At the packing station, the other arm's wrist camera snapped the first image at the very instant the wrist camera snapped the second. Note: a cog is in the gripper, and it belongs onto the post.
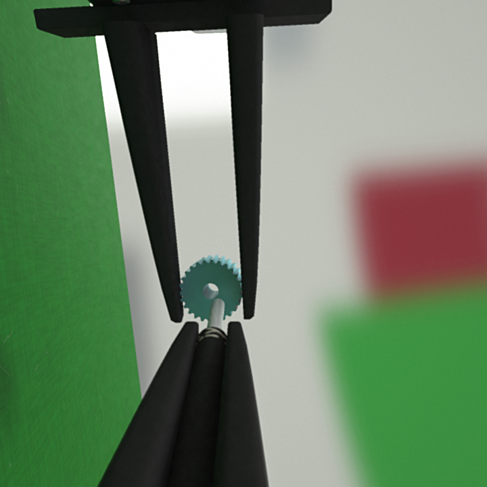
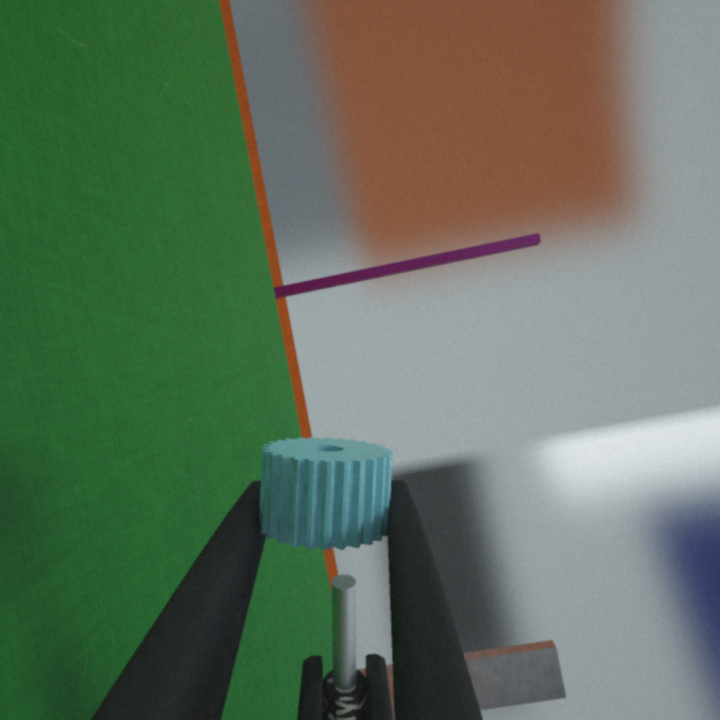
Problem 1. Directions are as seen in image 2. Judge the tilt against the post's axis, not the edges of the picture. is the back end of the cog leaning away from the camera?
yes
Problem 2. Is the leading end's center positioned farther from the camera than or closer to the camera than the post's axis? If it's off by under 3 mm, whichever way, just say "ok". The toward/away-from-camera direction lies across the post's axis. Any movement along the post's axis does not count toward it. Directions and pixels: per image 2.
ok
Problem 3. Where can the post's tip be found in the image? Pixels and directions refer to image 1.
(217, 304)
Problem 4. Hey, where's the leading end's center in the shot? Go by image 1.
(210, 291)
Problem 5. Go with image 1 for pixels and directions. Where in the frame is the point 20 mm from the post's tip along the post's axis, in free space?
(220, 284)
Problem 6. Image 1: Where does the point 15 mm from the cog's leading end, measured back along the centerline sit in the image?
(215, 284)
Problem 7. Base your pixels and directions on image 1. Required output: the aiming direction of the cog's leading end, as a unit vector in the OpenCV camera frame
[-0.06, 0.09, -0.99]
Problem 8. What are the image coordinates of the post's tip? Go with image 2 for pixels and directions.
(343, 581)
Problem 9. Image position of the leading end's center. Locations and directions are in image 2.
(324, 527)
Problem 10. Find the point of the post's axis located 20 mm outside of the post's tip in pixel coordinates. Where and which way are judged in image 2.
(342, 499)
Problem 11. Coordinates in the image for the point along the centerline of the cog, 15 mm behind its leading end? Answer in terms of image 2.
(327, 458)
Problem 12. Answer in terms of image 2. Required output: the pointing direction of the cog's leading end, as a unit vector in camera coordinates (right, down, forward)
[-0.05, 1.00, 0.04]
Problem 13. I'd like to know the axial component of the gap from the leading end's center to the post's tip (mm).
13 mm
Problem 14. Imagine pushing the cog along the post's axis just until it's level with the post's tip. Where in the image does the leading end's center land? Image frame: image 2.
(325, 581)
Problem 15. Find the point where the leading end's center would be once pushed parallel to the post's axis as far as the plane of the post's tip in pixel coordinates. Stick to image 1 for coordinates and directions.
(207, 305)
